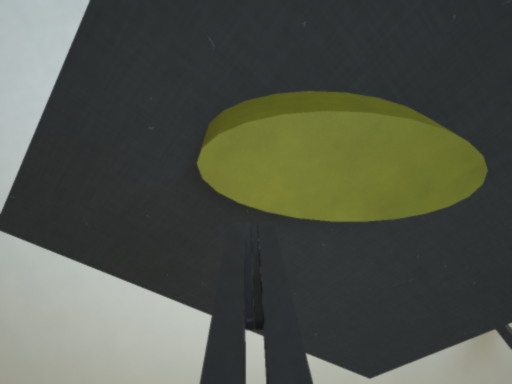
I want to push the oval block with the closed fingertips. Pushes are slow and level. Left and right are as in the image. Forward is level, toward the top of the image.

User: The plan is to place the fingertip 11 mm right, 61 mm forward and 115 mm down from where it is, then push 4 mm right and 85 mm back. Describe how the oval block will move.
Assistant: It slides, and turns counterclockwise by about 20° (seen from above).
